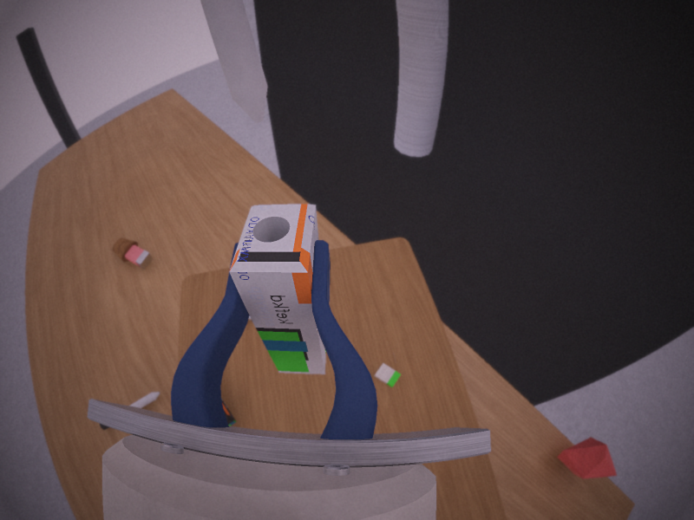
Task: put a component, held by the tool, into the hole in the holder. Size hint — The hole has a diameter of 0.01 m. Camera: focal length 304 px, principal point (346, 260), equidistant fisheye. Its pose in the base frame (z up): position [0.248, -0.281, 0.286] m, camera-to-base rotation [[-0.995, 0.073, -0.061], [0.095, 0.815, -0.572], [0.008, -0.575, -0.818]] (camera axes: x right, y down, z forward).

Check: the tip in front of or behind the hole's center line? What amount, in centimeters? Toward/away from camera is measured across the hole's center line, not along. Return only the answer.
behind, 1.6 cm
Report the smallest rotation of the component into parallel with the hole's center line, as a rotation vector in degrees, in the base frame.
[-4, -10, -1]
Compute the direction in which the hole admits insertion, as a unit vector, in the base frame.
[0.00, 0.12, -0.99]
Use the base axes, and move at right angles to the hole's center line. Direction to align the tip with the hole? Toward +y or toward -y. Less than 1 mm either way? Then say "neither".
+y
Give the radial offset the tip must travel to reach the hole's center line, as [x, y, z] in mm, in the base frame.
[-1.2, 15.9, 1.9]
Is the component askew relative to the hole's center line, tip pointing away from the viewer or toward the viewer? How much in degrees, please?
toward, 6°
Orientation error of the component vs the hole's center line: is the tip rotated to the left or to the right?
right
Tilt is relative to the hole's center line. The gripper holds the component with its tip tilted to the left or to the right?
The tip is tilted to the right.
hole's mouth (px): (271, 228)
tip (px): (259, 121)
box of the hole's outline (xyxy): [252, 216, 289, 242]
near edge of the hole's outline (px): (273, 241)
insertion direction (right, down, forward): [0.00, 0.67, 0.75]
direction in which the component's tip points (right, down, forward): [0.18, 0.69, 0.70]
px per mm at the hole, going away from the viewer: 2.5
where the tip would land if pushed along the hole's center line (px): (272, 193)
